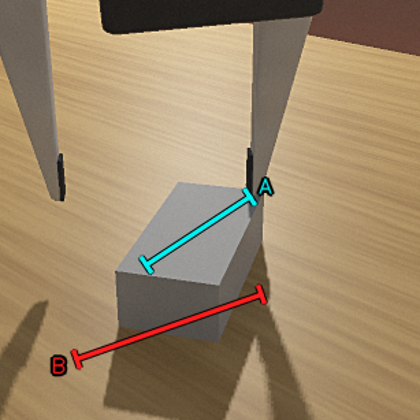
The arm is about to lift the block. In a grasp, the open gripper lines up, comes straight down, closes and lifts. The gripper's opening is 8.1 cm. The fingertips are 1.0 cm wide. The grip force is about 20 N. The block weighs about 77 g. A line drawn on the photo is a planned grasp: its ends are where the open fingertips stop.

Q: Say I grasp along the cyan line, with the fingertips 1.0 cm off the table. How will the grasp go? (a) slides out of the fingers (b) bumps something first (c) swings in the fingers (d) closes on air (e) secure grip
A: b
